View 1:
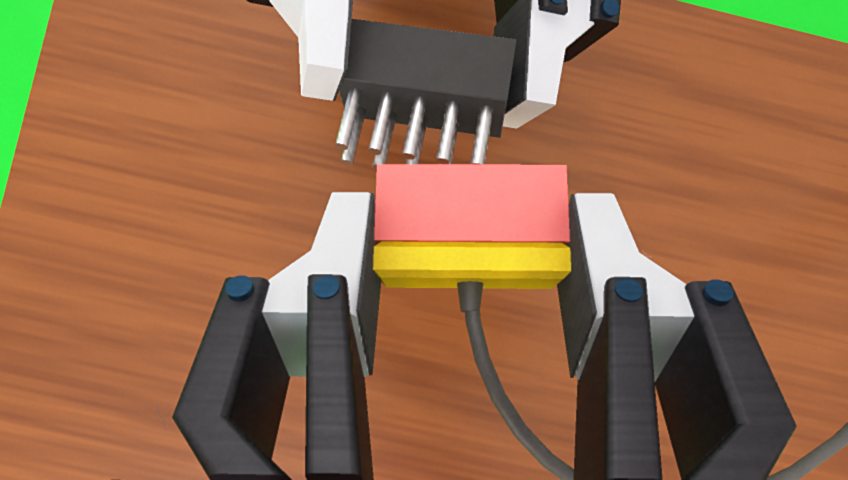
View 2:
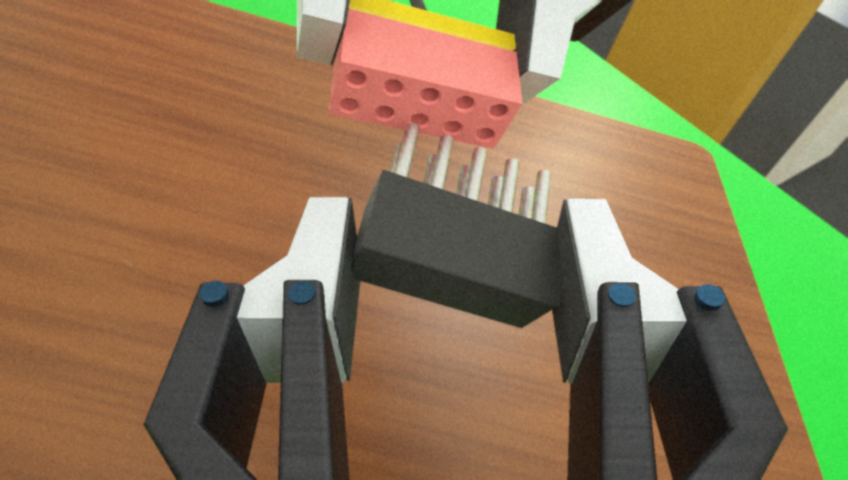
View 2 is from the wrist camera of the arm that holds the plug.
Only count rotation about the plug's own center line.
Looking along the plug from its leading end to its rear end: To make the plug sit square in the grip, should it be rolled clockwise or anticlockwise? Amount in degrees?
clockwise, 18°
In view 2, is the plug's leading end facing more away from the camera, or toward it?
away
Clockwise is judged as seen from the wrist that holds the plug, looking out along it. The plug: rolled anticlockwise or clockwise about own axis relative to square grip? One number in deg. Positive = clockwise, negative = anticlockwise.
+18
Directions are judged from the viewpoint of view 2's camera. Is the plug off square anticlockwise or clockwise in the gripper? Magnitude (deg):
clockwise, 18°
